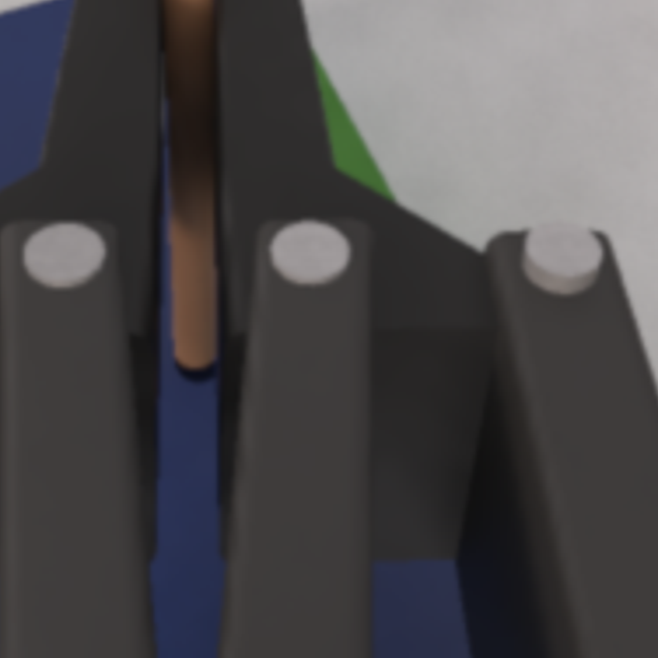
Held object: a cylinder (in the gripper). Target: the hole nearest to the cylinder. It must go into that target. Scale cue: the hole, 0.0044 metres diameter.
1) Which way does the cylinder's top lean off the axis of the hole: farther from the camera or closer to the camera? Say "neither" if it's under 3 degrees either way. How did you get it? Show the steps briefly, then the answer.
Tip at (195, 353)
30 mm back along its center line: (191, 139)
If it were straight, that would be at (197, 179)
The difference has a component of 42.0 px farther from the camera
At about 10.18 px/mm, that's 42.0 / 10.18 = 4.1 mm
Its top leans asin(4.1 / 30) = 8° that way, so its tip points closer to the camera
Answer: farther

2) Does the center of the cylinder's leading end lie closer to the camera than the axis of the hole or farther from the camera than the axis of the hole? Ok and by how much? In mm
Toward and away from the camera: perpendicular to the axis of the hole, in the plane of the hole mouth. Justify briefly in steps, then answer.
Tip at (195, 353), hole at (199, 361)
Gap along the axis ≈ 0.4 mm
Pushed straight in, it lands at (195, 355)
Its miss has a component of 6.1 px farther from the camera
Scale that way ≈ 9.43 px/mm
Offset = 6.1 / 9.43 = 0.6 mm
Answer: farther, 0.6 mm

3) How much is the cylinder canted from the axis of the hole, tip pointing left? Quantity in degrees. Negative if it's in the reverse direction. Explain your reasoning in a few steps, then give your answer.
Tip at (195, 353)
30 mm back along its center line: (191, 139)
If it were straight, that would be at (197, 179)
The difference has a component of 6.9 px left
At about 12.38 px/mm, that's 6.9 / 12.38 = 0.6 mm
Its top leans asin(0.6 / 30) = 1° that way, so its tip points right
Answer: -1

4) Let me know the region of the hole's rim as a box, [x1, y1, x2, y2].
[176, 340, 222, 381]

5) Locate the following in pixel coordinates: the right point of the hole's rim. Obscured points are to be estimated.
(222, 361)

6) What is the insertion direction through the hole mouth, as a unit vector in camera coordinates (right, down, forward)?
[-0.10, 0.59, 0.80]

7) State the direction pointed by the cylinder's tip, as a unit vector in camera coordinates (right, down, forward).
[-0.07, 0.69, 0.72]

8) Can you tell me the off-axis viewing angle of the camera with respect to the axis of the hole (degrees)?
27 degrees

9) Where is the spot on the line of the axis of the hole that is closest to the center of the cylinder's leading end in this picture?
(199, 359)
